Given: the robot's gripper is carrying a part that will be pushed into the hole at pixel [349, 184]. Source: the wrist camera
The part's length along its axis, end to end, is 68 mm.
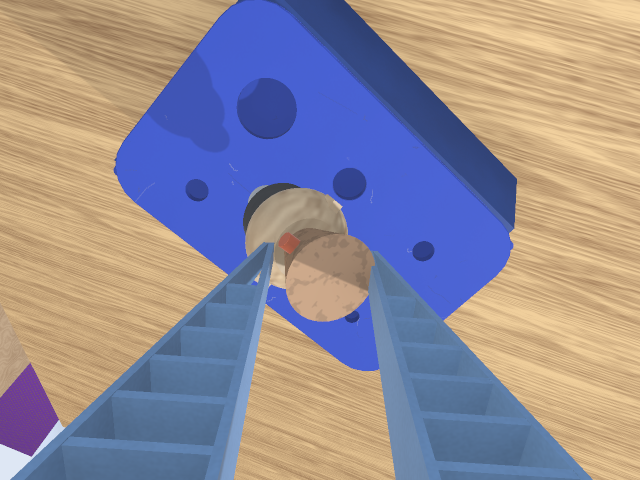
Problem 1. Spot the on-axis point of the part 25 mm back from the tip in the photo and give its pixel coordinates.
[283, 223]
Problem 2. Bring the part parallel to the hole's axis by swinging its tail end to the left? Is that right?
yes
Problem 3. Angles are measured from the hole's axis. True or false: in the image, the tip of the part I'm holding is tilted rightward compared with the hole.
False
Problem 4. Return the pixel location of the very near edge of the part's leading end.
[265, 185]
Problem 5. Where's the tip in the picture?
[265, 201]
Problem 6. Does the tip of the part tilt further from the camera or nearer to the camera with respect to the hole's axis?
further
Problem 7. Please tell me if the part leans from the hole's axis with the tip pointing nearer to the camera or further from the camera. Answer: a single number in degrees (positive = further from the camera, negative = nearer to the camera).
2
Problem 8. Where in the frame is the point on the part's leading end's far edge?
[264, 217]
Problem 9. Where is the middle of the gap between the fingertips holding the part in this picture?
[319, 255]
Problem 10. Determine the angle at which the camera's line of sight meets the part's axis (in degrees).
22
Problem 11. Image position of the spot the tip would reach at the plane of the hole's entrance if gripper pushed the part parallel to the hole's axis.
[272, 179]
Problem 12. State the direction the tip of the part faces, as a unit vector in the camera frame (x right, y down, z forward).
[-0.34, -0.35, 0.87]
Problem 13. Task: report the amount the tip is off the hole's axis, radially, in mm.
33
